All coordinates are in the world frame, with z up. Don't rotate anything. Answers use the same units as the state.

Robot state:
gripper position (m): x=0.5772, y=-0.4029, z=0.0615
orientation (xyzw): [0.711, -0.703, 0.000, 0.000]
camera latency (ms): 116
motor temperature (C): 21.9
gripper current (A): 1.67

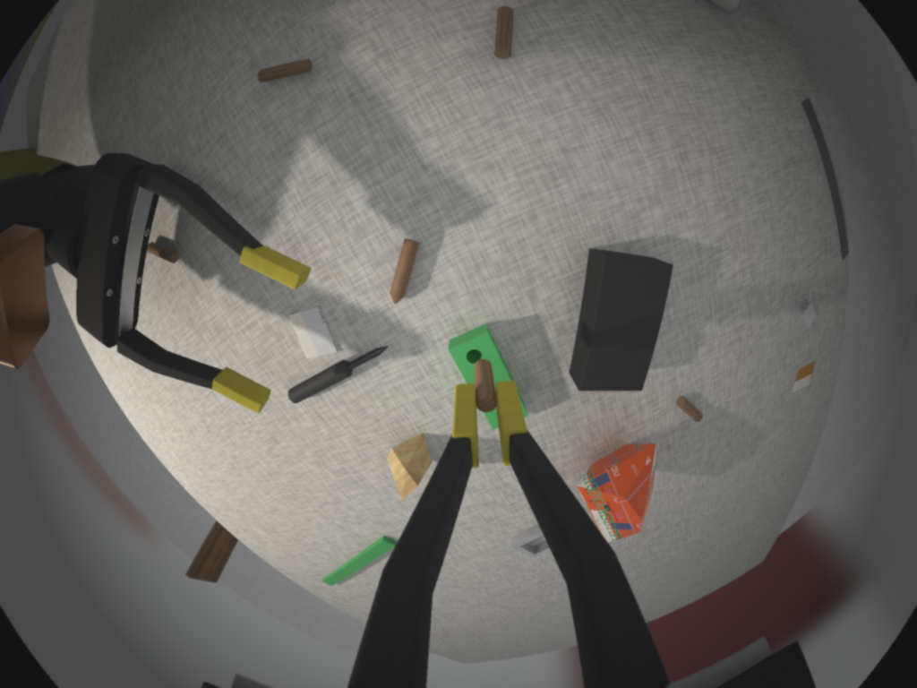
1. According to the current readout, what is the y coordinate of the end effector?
-0.4029 m
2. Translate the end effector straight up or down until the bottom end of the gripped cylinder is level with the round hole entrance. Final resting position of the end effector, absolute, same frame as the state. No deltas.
x=0.5772, y=-0.4029, z=0.0419
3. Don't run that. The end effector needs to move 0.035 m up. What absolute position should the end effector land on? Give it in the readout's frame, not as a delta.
x=0.5772, y=-0.4029, z=0.0965
